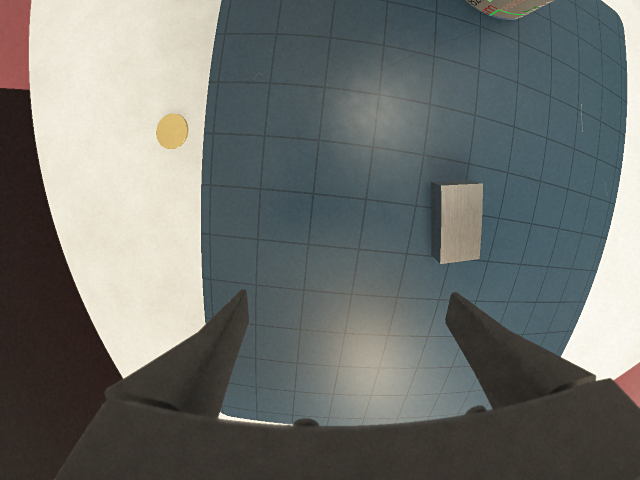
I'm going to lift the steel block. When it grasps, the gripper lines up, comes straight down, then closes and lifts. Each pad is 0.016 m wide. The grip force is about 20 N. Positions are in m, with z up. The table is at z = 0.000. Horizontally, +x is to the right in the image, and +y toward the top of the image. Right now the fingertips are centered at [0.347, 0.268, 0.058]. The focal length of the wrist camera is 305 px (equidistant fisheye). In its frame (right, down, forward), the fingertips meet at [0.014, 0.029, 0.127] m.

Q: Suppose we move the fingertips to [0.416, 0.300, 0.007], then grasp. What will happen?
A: It's held firmly, and lifts cleanly.

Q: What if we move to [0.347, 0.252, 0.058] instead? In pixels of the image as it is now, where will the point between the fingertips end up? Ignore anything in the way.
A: [350, 339]

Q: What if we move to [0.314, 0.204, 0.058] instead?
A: [284, 408]
